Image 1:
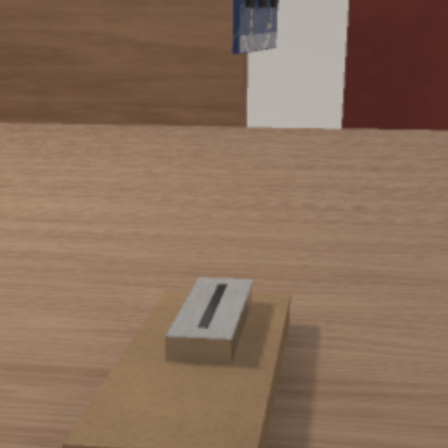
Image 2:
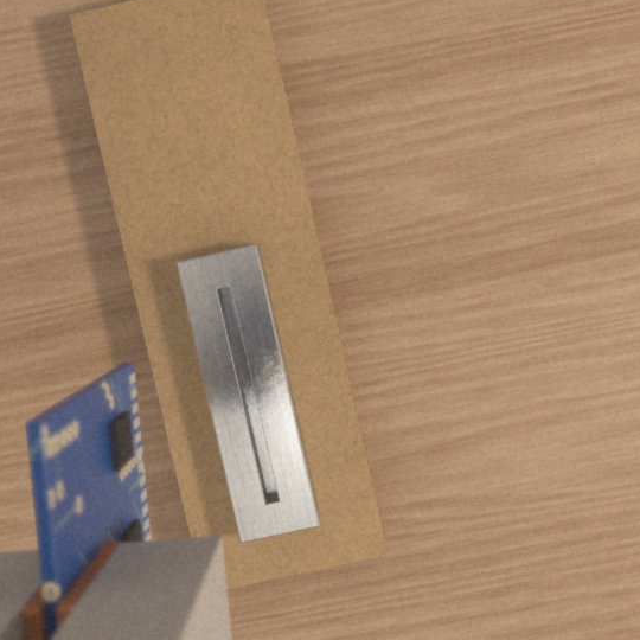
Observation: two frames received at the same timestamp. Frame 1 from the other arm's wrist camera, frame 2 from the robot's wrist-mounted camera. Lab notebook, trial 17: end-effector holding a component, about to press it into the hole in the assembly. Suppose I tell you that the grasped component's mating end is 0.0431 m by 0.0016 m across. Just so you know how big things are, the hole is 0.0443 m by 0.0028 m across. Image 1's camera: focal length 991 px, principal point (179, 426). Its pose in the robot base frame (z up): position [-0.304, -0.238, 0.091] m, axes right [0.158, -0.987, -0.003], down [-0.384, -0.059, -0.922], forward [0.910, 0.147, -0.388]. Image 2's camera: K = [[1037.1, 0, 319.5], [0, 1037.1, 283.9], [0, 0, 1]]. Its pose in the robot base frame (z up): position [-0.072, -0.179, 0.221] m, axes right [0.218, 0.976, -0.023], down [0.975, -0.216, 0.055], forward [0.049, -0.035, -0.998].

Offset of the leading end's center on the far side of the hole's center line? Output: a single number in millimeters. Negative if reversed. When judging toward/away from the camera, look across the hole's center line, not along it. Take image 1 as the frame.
3.4

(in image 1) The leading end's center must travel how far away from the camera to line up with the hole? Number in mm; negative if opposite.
-3.4

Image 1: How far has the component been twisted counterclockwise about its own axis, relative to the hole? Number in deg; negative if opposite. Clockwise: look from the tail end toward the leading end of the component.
-7.6

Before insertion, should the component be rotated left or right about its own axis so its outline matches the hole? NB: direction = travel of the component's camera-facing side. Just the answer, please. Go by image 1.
Right

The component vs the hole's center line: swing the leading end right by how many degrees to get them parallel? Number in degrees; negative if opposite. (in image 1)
0.0

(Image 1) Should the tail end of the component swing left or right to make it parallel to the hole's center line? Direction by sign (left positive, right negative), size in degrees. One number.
0.0

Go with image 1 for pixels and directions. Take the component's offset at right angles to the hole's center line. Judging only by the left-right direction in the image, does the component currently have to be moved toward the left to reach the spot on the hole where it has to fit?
Yes
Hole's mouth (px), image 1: (213, 304)
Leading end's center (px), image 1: (256, 51)
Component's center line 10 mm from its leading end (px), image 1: (257, 7)
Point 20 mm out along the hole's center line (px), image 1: (213, 231)
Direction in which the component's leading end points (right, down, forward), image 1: [0.00, 0.92, 0.39]
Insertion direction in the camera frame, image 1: [0.00, 0.92, 0.39]
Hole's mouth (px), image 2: (247, 395)
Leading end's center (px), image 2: (143, 517)
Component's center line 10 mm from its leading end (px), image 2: (128, 539)
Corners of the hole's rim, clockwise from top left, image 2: (216, 289), (230, 286), (279, 501), (265, 504)
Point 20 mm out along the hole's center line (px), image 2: (237, 413)
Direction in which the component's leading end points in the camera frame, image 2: [0.02, -0.05, 1.00]
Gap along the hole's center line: 64.6 mm
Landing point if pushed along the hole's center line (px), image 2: (205, 427)
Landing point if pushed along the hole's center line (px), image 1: (249, 301)
